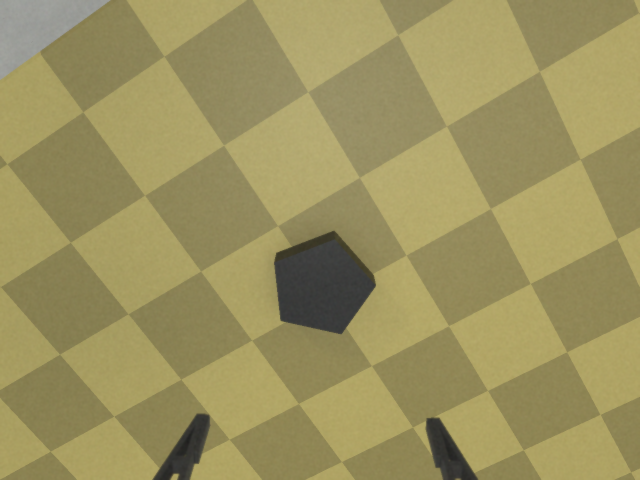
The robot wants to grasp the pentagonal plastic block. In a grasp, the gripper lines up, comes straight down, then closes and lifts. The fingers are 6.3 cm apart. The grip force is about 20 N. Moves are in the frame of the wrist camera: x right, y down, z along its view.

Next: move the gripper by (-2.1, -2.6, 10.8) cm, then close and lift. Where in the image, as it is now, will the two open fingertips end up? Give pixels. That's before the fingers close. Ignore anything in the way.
(210, 294) and (340, 296)

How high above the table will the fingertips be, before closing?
0.6 cm

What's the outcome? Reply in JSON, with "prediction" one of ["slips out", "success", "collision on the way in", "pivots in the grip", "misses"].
{"prediction": "collision on the way in"}
